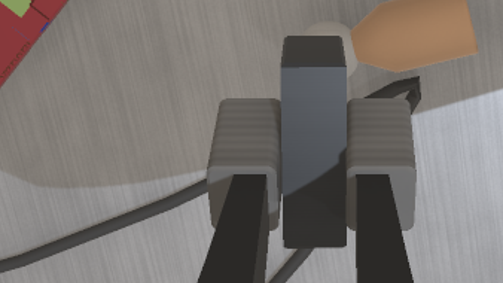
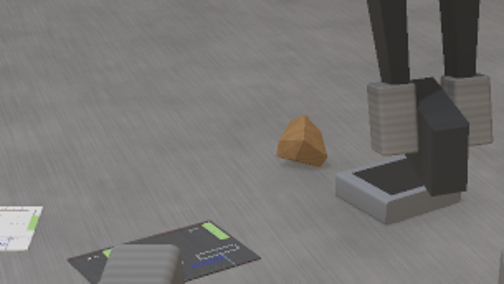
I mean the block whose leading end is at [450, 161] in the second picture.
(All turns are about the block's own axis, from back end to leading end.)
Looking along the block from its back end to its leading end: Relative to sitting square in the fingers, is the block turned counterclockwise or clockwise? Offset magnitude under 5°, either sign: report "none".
none

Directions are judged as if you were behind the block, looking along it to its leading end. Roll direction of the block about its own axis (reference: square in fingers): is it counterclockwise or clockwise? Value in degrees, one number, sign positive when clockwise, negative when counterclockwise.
2

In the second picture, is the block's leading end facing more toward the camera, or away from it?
Toward
